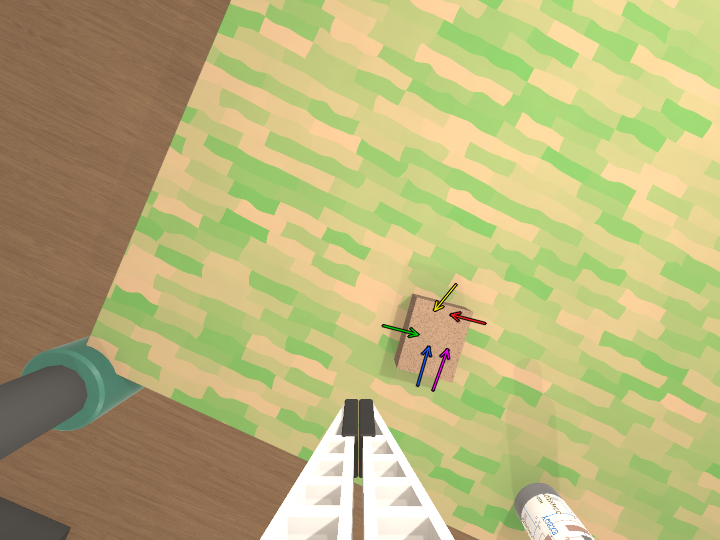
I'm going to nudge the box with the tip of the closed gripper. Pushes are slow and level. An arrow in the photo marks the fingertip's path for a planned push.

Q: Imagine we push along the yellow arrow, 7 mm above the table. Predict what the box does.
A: It slides, and turns counterclockwise by about 15° (seen from above).
